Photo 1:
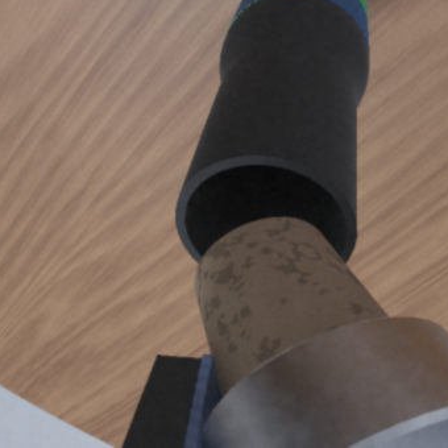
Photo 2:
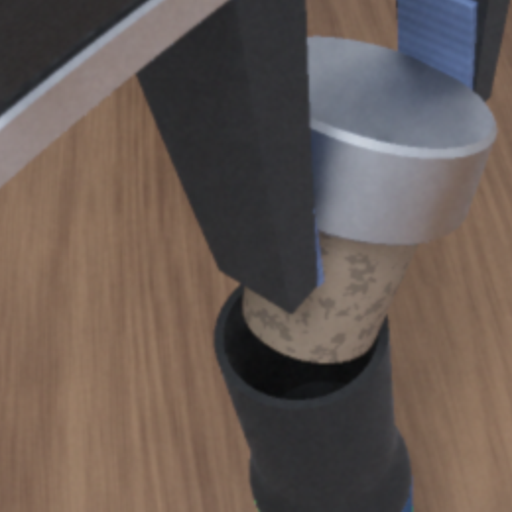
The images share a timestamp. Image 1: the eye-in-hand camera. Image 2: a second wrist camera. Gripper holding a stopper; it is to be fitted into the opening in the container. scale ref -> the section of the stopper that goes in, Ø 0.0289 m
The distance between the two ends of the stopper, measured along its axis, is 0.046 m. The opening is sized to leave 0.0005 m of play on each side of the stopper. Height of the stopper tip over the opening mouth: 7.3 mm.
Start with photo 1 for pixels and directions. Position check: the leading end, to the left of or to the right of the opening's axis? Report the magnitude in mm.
Right, 0.6 mm
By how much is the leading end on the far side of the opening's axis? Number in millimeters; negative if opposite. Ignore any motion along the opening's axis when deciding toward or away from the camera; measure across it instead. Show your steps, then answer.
Photo 1: leading end at (262, 271), opening at (265, 230)
Photo 2: leading end at (309, 317), opening at (300, 330)
Let g be the gap along the axis, d the offset away from photo 1's camera, and s the offset to the right in photo 1
s ≈ 0.6 mm
In photo 1 it looks 7.1 mm out along the axis: 0.68 g + 0.73 d = 7.1
In photo 2 it looks 2.1 mm out along the axis: 0.55 g - 0.72 d + 0.43 s = 2.1
Solving: g = 7.2 mm, d = 3.0 mm
Final answer: +3.0
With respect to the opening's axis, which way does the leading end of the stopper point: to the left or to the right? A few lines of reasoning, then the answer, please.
Leading end at (262, 271)
30 mm back along its center line: (332, 407)
If it were straight, that would be at (240, 416)
The difference has a component of 90.7 px to the right
At about 6.94 px/mm, that's 90.7 / 6.94 = 13.1 mm
Its back end leans asin(13.1 / 30) = 26° that way, so its leading end points to the left
Final answer: Left
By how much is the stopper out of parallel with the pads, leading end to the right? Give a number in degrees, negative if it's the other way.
-26
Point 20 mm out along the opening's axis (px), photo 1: (251, 314)
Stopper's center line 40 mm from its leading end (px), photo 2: (365, 122)
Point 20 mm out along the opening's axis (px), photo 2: (288, 267)
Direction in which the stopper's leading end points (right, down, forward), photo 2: [-0.31, 0.82, 0.48]
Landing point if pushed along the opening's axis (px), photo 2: (313, 338)
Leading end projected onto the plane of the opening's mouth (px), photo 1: (266, 243)
